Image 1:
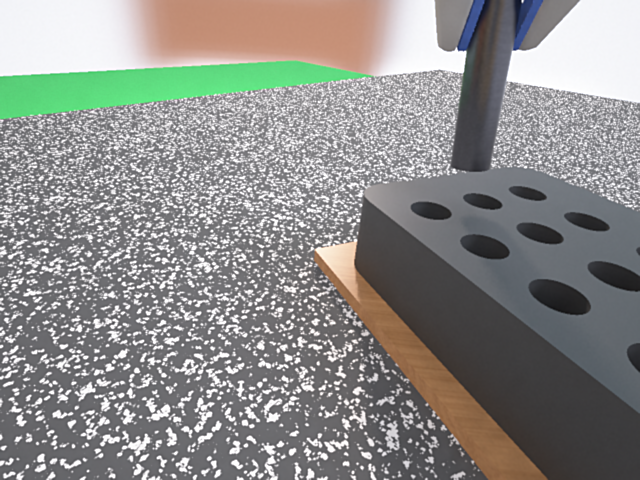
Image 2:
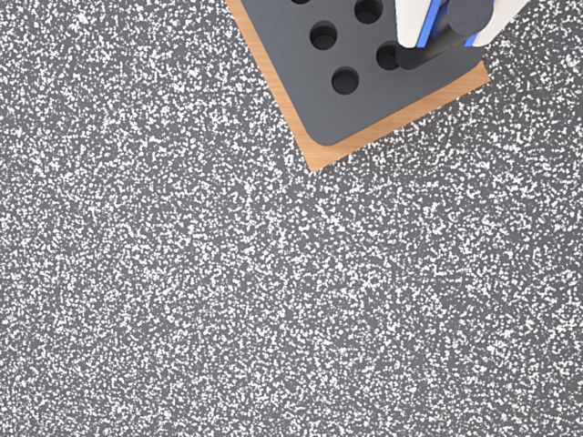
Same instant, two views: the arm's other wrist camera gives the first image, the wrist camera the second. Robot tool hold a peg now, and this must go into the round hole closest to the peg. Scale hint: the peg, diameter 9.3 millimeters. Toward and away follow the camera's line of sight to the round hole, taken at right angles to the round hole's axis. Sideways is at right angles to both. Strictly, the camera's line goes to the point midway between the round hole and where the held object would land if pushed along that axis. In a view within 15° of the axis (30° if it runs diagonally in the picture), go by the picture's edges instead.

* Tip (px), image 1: (469, 166)
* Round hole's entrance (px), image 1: (482, 201)
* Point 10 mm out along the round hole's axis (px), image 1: (494, 162)
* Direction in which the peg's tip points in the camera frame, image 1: [0.01, 0.89, 0.46]
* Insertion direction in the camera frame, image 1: [-0.07, 0.85, 0.52]
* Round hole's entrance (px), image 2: (390, 55)
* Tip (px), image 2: (410, 54)
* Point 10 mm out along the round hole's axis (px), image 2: (395, 46)
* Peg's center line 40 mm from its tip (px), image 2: (470, 10)
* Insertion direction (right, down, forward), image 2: [0.11, -0.16, 0.98]
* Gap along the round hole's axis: 0.80 cm
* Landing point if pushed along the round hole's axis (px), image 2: (404, 61)
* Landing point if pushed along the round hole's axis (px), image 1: (461, 196)
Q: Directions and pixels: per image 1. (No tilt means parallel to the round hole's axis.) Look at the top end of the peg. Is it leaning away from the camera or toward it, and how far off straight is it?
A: Away from the camera, 2 degrees
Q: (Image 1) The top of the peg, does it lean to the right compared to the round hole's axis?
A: No
